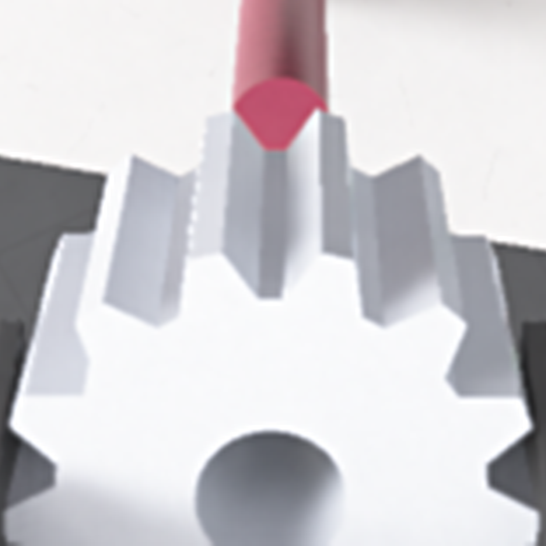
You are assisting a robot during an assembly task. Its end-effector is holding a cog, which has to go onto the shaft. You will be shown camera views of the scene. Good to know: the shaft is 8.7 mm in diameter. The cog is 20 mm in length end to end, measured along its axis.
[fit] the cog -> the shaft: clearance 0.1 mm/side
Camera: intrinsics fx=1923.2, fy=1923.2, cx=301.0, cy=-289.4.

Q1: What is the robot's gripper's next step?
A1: It's lined up and straight, so slide it straight on.
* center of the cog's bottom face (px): (275, 321)
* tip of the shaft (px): (280, 127)
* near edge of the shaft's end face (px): (281, 78)
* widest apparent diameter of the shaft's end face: 103 px
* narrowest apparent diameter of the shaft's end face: 96 px
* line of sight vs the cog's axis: 29°
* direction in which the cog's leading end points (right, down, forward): [0.00, -0.20, 0.98]
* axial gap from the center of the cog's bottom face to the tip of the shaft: 32 mm
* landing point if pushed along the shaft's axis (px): (280, 126)
